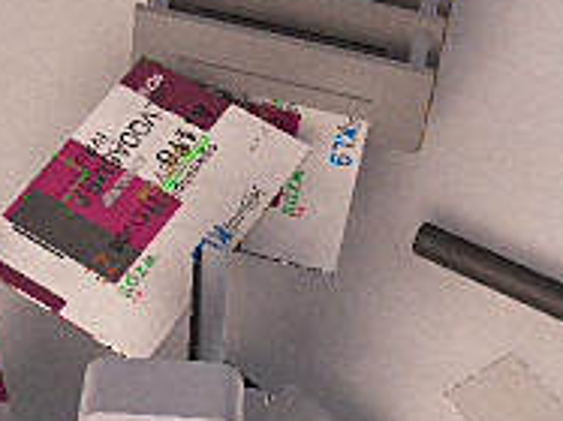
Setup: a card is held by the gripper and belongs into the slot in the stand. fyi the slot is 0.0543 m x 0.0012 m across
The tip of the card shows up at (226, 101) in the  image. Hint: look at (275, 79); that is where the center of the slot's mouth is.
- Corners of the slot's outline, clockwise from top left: (183, 57), (369, 99), (368, 102), (183, 59)
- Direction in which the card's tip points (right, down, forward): [0.57, -0.53, 0.62]
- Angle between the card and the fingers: 29°
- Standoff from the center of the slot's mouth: 10.4 mm
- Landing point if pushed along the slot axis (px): (234, 72)
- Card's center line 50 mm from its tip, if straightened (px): (185, 247)
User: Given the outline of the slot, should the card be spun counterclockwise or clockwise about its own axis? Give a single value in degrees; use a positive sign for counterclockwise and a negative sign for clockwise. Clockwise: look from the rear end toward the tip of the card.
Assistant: 2
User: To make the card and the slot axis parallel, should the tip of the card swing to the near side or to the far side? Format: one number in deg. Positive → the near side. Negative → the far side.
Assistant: 1
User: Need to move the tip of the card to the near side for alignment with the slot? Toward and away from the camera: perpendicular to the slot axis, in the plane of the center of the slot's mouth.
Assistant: Yes
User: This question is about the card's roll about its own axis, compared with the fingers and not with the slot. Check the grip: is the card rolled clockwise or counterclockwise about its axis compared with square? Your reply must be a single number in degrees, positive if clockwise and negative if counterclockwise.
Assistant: 8
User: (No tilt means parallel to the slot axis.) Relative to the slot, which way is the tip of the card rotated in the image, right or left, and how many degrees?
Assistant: Right, 19 degrees
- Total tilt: 19°
